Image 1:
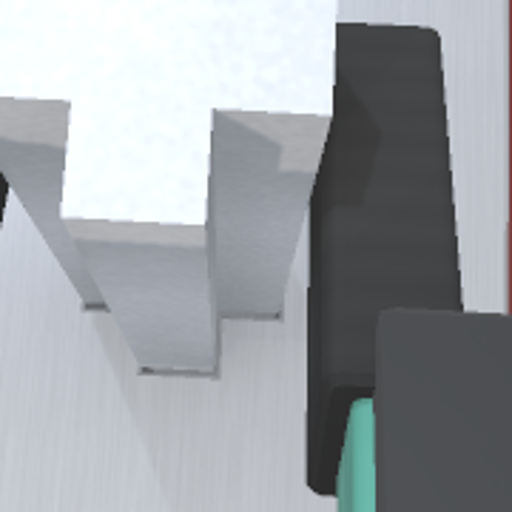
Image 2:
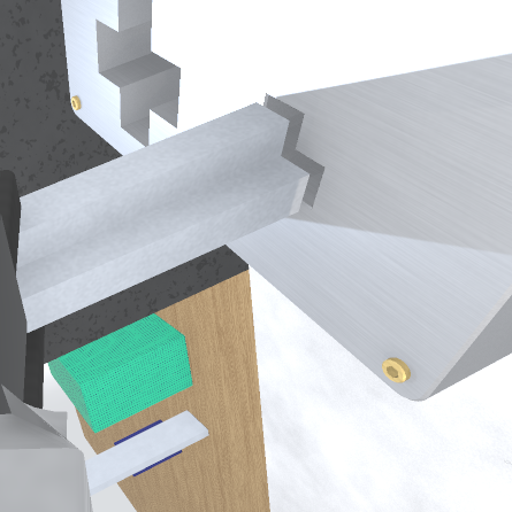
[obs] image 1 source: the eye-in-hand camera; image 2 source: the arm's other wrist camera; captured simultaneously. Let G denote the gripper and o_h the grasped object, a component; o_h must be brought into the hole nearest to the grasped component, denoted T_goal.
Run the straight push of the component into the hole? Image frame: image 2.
Yes. It's lined up and straight, so guide it straight in.
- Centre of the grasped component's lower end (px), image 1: x=183, y=272
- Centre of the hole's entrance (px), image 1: x=185, y=276
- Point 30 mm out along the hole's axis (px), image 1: x=173, y=209
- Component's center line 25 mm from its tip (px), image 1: x=174, y=216
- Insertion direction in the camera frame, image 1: [0.00, 0.24, 0.97]
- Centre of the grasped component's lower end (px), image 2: x=260, y=164
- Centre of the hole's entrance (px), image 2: x=271, y=159
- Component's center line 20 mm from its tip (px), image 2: x=162, y=206
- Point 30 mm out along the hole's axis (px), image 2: x=122, y=223
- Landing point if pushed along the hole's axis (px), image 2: x=271, y=160
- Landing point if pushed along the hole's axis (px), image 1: x=184, y=276
